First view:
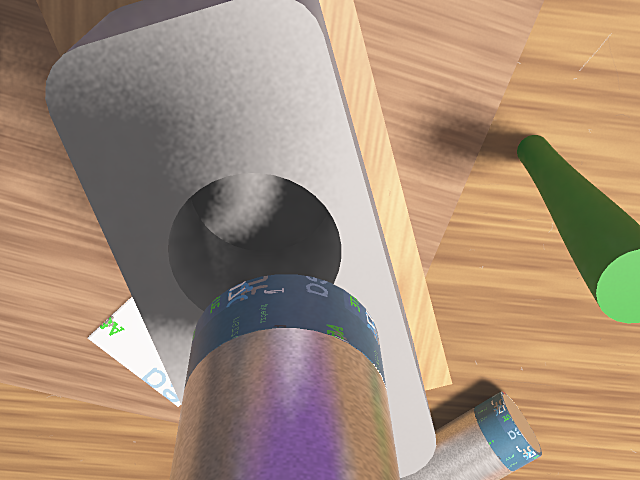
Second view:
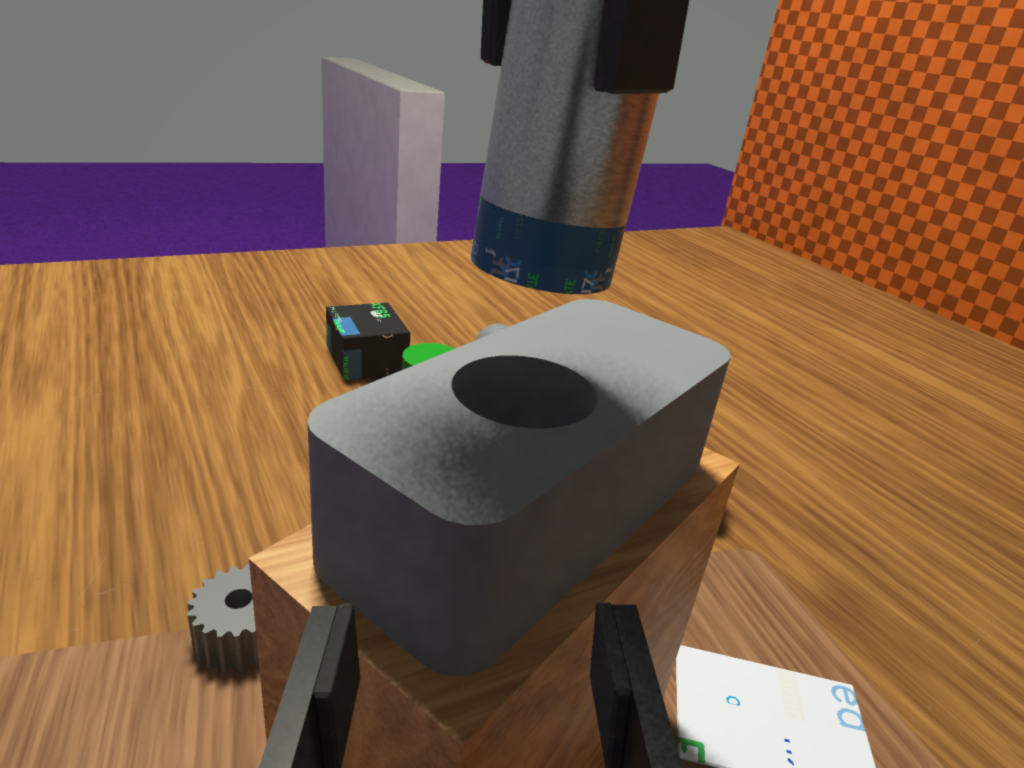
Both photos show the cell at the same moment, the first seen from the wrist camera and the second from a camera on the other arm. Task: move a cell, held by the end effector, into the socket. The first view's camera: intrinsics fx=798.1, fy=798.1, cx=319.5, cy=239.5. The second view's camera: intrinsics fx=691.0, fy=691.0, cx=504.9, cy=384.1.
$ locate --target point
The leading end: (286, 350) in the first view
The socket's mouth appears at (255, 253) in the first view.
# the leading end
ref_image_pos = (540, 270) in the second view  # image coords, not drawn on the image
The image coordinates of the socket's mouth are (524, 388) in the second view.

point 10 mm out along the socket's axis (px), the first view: (252, 277)
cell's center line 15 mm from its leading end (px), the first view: (285, 410)
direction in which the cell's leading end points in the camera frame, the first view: [-0.03, -0.52, 0.85]
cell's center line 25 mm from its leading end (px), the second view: (563, 159)
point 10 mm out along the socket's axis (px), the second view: (529, 351)
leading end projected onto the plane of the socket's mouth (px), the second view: (526, 372)
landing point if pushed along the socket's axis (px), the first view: (287, 276)
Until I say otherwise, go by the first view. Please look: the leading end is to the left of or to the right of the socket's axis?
right
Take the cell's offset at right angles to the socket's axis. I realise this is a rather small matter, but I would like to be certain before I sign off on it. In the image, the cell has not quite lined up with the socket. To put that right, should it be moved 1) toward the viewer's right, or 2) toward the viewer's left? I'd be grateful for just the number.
2
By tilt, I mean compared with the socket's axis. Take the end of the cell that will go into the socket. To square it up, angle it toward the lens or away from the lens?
Away from the lens
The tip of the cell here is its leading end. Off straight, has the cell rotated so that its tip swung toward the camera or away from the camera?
Toward the camera
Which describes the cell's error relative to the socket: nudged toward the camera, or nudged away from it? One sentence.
It's nudged away from the camera.
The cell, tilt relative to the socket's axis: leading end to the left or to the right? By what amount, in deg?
1° left
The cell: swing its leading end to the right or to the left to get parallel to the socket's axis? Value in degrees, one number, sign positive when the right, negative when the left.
1
